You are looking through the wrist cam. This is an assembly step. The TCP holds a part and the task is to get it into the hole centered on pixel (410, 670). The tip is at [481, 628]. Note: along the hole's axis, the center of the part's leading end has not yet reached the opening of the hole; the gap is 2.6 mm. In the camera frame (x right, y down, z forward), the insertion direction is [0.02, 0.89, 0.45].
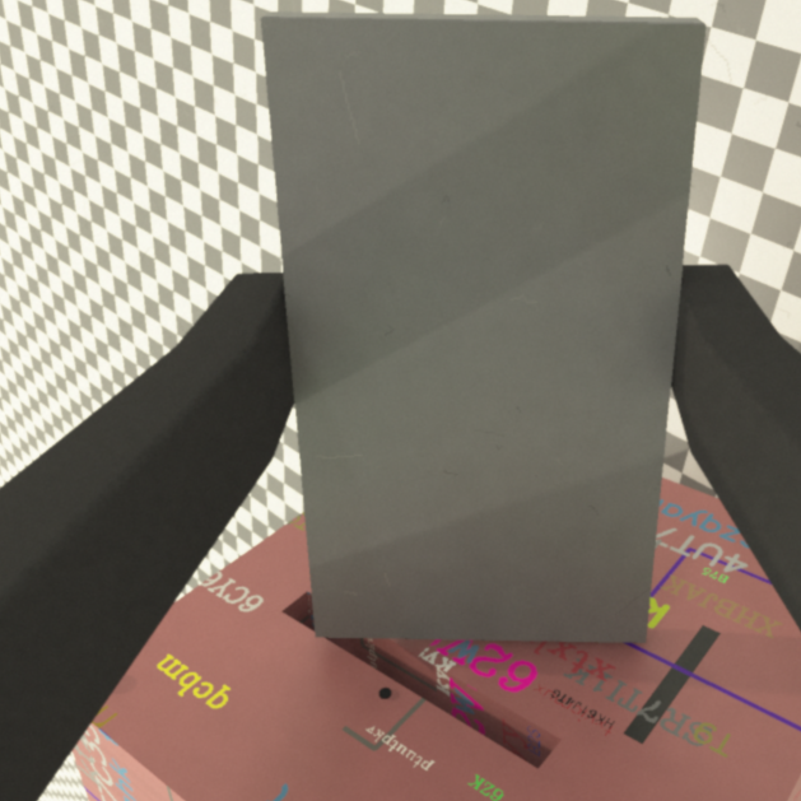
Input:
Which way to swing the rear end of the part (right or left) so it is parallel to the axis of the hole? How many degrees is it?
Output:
2 deg left
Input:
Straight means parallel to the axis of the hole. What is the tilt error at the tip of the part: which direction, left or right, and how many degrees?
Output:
Left, 2°
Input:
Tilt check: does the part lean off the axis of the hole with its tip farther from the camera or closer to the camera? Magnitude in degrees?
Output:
2 deg closer
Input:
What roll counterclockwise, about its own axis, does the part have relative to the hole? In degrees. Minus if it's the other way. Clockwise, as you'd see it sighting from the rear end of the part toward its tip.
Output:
36
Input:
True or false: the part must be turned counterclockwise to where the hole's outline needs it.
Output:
False
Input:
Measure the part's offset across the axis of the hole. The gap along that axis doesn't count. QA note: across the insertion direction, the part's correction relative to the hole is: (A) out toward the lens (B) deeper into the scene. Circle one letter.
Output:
A
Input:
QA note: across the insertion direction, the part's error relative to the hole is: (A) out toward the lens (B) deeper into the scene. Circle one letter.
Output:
B
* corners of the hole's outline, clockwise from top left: [281, 611], [307, 591], [561, 739], [538, 768]
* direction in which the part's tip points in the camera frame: [-0.01, 0.91, 0.41]
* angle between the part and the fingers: 93 deg
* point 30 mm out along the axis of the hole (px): [396, 521]
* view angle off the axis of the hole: 43 deg
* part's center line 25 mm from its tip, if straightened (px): [475, 507]
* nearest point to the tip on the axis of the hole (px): [408, 658]
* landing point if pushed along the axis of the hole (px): [481, 640]
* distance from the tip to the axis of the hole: 12.9 mm
